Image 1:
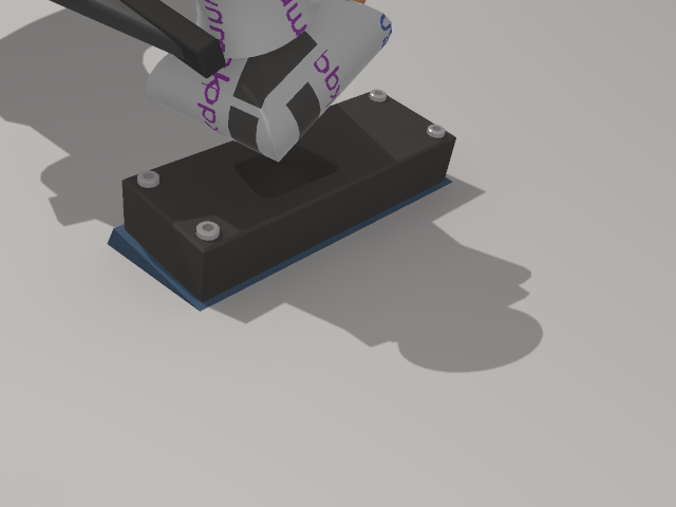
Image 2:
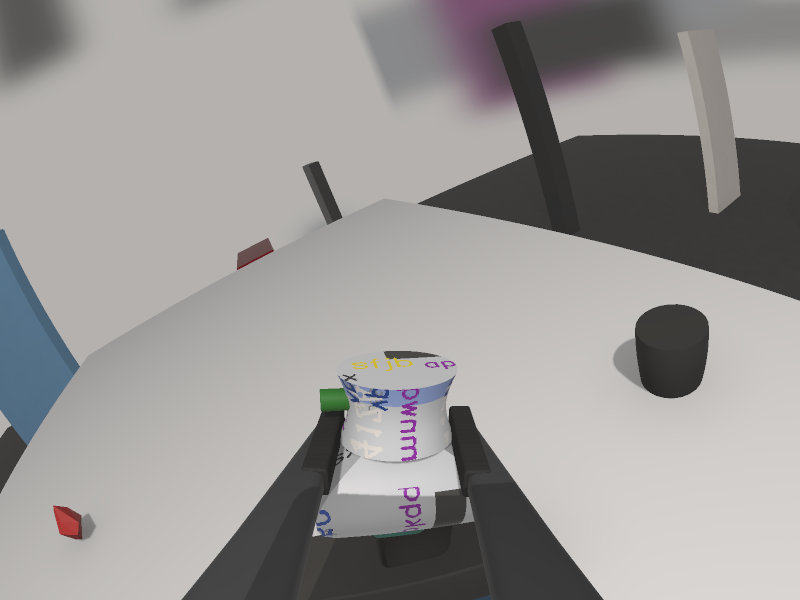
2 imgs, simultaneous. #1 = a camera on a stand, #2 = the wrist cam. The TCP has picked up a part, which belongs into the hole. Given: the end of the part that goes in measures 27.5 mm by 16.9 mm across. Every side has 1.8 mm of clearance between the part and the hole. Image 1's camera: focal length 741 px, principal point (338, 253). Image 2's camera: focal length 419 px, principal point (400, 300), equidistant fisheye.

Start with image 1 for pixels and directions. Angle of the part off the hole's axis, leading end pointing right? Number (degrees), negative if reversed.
15
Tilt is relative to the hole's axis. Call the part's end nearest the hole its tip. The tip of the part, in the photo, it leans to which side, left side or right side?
right
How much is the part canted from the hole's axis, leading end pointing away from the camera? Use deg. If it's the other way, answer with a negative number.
16
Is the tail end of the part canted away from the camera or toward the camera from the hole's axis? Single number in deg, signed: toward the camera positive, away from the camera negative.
16
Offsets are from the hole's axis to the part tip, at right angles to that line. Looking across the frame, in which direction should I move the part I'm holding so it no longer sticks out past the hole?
To the right.
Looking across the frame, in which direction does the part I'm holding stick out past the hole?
To the left.
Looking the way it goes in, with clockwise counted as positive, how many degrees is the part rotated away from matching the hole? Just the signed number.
-11
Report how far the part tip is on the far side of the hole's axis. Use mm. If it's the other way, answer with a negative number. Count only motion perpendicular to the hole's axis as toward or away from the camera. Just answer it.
3.8
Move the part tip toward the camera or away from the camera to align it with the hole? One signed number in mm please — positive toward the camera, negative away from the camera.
3.8
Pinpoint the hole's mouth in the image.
(283, 167)
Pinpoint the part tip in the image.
(285, 118)
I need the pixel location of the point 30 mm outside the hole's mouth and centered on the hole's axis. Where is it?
(293, 81)
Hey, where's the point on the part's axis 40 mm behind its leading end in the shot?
(258, 11)
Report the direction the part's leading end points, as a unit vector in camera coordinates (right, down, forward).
[0.12, 0.55, 0.82]
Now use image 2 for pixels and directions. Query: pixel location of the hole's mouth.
(414, 541)
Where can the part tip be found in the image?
(395, 524)
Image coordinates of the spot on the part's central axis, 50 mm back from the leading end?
(396, 405)
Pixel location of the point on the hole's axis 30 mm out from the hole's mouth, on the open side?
(385, 488)
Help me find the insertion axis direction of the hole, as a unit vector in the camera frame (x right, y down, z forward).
[0.36, 0.91, 0.22]
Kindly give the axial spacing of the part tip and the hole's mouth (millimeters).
15.1 mm
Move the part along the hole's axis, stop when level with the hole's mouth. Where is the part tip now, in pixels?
(409, 549)
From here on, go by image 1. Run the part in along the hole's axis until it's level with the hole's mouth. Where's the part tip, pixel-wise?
(280, 160)
